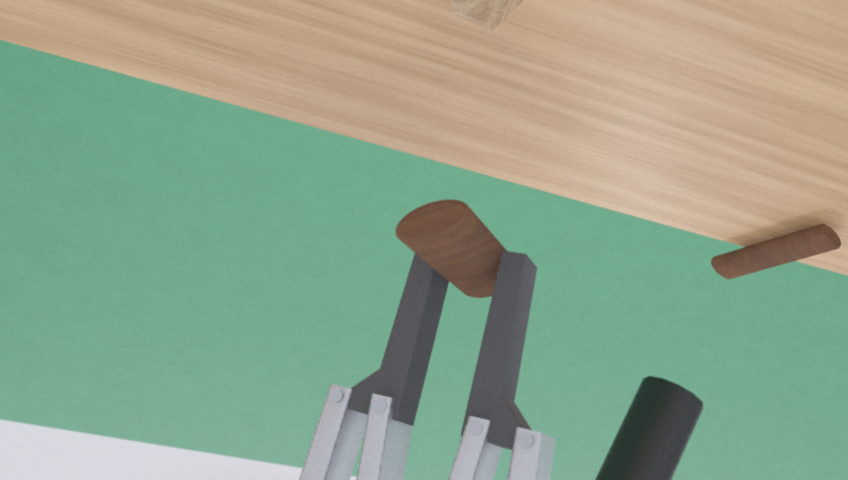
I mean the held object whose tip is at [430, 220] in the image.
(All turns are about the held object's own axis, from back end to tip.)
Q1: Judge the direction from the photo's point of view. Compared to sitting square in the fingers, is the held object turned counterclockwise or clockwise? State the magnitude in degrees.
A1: counterclockwise, 26°
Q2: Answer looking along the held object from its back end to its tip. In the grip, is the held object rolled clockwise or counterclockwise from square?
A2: clockwise
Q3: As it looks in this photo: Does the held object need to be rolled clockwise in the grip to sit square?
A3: yes
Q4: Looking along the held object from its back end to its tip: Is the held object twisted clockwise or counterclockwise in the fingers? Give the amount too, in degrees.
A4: clockwise, 26°
